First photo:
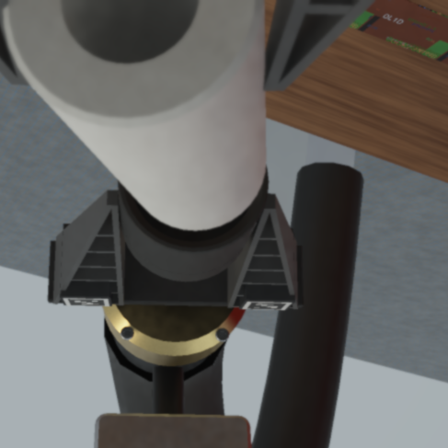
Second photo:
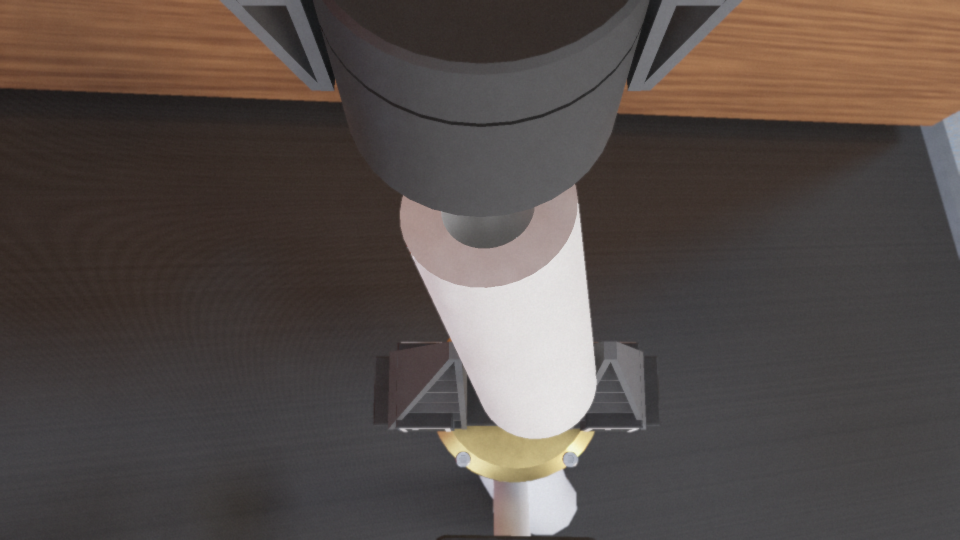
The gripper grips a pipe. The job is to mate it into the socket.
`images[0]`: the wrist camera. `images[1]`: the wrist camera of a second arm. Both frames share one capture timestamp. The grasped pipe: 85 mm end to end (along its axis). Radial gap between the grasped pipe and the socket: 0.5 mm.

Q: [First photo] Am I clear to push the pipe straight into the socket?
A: No. Tilt the pipe's tail end 7.1° to the right and 8.6° further from the camera, pivoting on its tip. Move the pipe 5.1 mm further from the camera. Then push it straight in.
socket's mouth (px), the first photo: [193, 179]
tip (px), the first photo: [196, 161]
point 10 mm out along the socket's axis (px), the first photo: [196, 166]
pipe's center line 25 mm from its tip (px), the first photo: [184, 131]
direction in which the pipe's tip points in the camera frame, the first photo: [0.13, 0.11, 0.98]
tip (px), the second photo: [487, 206]
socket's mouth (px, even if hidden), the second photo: [480, 92]
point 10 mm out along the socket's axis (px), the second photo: [480, 127]
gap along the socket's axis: 27.4 mm
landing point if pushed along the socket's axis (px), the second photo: [489, 125]
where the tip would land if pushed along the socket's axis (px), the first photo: [188, 199]
